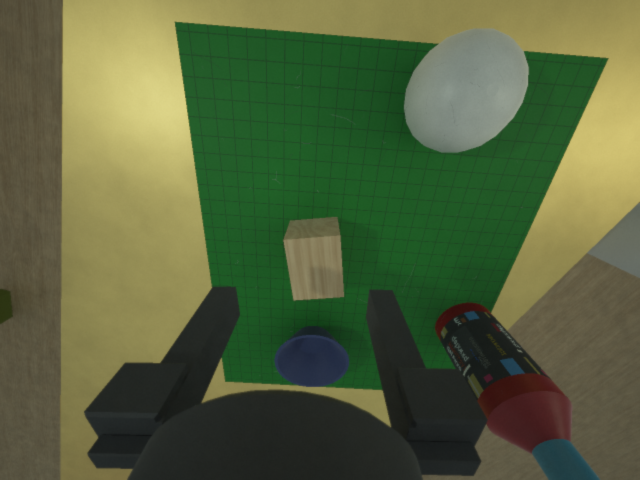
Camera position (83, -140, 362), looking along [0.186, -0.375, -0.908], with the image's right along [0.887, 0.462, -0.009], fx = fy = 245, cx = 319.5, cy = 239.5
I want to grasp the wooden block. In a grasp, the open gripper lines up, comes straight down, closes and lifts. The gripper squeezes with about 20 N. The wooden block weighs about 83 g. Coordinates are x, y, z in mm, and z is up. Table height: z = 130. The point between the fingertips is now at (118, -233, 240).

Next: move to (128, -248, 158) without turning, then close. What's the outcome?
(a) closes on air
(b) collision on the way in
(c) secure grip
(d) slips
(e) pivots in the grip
c

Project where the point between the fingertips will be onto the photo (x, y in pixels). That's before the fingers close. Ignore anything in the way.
(312, 261)

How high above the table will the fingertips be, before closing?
28 mm
